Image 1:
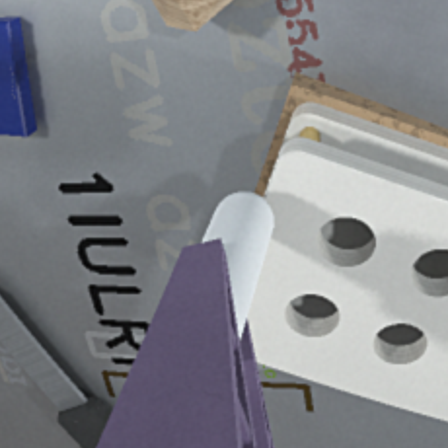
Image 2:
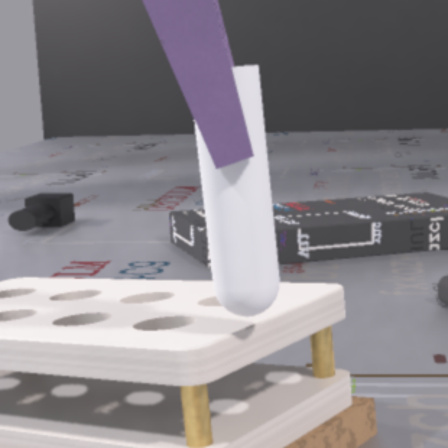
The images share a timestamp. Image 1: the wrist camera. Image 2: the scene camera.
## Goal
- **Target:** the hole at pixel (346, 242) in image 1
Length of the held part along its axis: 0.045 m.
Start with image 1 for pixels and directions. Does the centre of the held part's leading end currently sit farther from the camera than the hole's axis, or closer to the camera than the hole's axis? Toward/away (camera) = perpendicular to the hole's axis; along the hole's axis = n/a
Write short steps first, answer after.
Image 1: tip at (248, 206), hole at (346, 242)
Image 2: tip at (250, 315), hole at (164, 323)
Let g be the gap along the axis, d the offset away from image 1's camera, and s the offset to the right in image 1
s ≈ -21.9 mm
In image 1 it looks -4.9 mm out along the axis: 0.54 g + 0.83 d + 0.11 s = -4.9
In image 2 it looks -0.4 mm out along the axis: 0.98 g + 0.17 d + 0.11 s = -0.4
Solving: g = 2.9 mm, d = -4.9 mm
=> Closer

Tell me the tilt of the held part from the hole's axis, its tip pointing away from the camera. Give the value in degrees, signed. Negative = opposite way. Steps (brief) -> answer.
Tip at (248, 206)
20 mm back along its center line: (229, 259)
If it were straight, that would be at (228, 259)
The difference has a component of 0.4 px closer to the camera
At about 4.32 px/mm, that's 0.4 / 4.32 = 0.1 mm
Its rear end leans asin(0.1 / 20) = 0° that way
=> 0

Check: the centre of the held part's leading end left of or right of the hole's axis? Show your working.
Tip at (248, 206), hole at (346, 242)
Gap along the axis ≈ 2.9 mm
Pushed straight in, it lands at (251, 200)
Its miss has a component of 102.4 px left
Scale that way ≈ 4.67 px/mm
Offset = 102.4 / 4.67 = 21.9 mm
=> Left

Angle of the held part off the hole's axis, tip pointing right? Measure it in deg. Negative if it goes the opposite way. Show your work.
Tip at (248, 206)
20 mm back along its center line: (229, 259)
If it were straight, that would be at (228, 259)
The difference has a component of 1.0 px right
At about 5.36 px/mm, that's 1.0 / 5.36 = 0.2 mm
Its rear end leans asin(0.2 / 20) = 1° that way, so its tip points left
=> -1
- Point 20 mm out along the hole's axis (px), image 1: (338, 298)
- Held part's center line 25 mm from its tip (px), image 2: (235, 180)
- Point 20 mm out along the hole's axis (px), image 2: (152, 223)
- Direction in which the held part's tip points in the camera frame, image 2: [0.10, 0.97, 0.23]
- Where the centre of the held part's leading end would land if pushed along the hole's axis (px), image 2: (251, 330)
